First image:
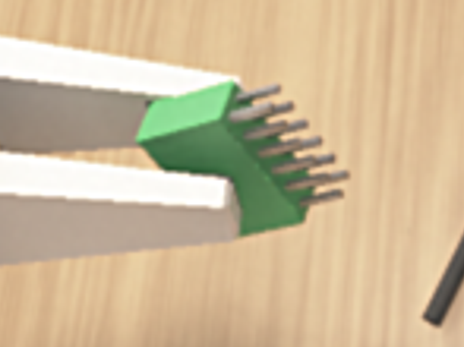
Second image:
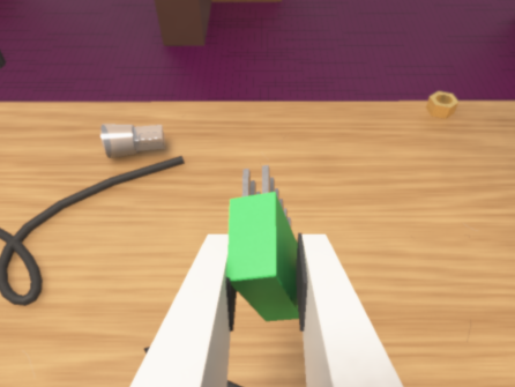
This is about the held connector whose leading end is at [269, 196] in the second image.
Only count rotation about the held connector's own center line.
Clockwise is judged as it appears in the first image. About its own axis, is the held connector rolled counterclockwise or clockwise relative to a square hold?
Clockwise
